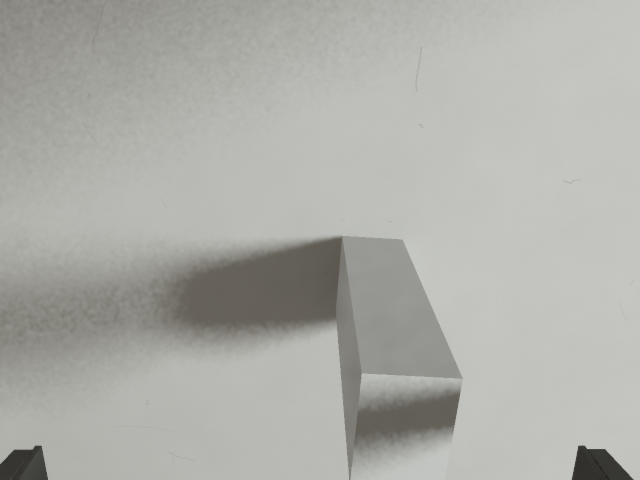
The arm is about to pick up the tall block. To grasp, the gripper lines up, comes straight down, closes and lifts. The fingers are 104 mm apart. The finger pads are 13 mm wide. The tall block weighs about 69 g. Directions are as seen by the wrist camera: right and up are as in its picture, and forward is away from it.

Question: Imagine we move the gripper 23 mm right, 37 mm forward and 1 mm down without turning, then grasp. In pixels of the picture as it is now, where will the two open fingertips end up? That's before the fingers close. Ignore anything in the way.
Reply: [204, 418] and [598, 418]

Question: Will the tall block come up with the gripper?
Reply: Yes.

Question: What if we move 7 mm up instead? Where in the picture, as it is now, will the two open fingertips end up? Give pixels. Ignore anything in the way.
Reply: [47, 437] and [572, 437]

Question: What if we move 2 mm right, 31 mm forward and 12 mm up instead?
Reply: [113, 374] and [524, 374]
